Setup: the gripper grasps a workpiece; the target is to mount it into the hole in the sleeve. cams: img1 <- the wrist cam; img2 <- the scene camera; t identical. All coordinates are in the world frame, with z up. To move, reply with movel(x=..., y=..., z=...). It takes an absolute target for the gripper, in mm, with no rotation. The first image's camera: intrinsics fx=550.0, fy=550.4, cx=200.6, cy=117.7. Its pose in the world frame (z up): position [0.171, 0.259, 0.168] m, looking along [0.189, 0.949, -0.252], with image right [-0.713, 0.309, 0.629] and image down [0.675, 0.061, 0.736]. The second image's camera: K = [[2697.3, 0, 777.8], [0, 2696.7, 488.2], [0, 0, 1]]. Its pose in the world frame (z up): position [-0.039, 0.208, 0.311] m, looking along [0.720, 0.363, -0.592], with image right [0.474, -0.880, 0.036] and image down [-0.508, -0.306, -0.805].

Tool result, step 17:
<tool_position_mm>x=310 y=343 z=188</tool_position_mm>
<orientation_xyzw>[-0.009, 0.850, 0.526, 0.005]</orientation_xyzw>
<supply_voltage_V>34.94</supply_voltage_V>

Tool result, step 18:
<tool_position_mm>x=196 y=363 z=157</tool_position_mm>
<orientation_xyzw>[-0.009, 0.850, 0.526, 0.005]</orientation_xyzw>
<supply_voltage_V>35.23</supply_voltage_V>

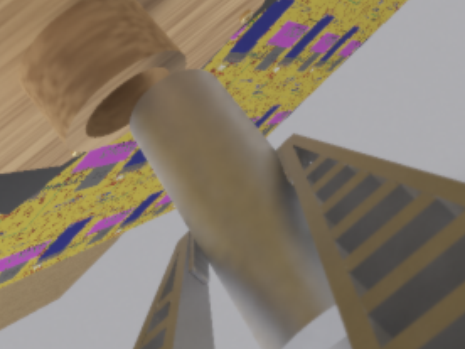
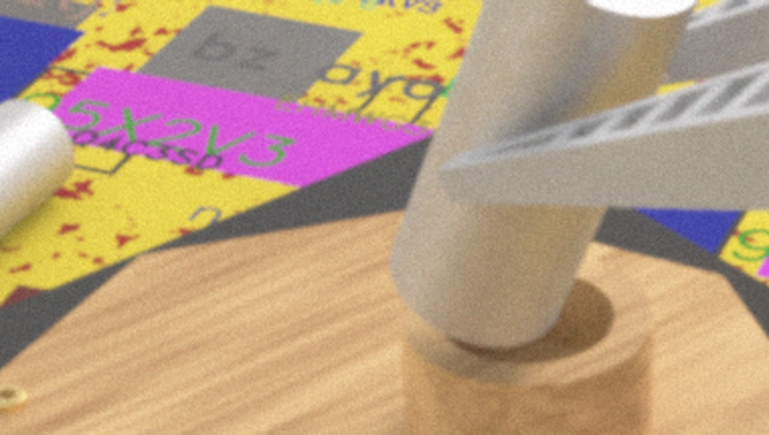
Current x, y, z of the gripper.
x=196 y=363 z=157
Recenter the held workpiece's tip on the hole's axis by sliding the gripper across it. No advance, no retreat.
movel(x=202, y=360, z=157)
